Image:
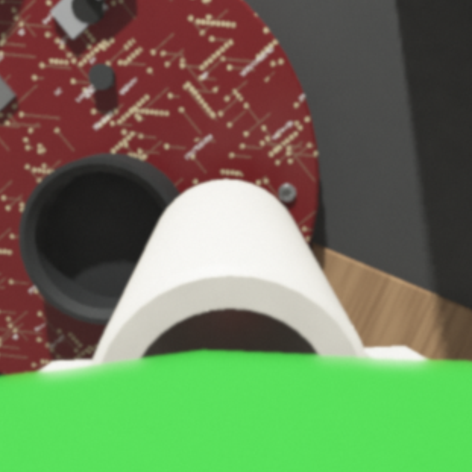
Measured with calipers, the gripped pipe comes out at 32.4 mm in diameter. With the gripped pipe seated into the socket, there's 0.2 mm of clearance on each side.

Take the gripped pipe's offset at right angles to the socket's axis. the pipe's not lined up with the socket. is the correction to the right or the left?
to the left
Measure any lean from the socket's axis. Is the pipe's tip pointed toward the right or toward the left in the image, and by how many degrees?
Toward the left, 5°
